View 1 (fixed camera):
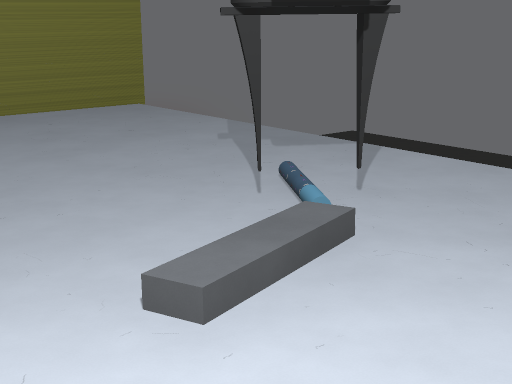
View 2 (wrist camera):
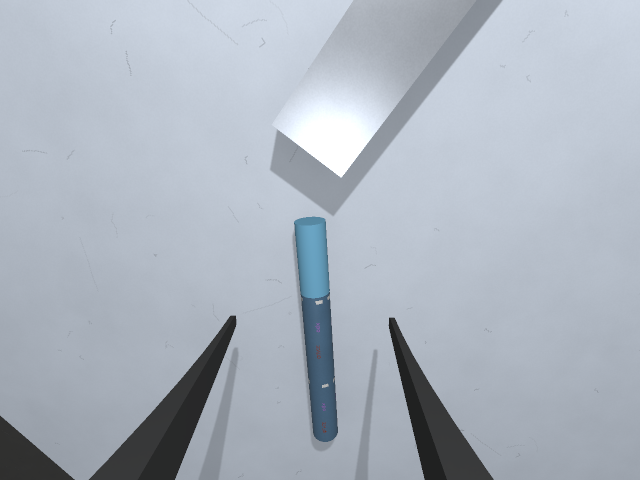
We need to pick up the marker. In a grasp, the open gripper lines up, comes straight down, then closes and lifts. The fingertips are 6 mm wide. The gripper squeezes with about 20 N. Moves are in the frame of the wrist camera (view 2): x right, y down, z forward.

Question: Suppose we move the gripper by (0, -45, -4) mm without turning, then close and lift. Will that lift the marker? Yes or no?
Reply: No

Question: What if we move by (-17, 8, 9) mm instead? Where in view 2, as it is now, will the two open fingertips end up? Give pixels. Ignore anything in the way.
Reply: (208, 330) and (353, 332)

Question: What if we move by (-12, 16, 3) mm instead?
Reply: (214, 349) and (363, 351)
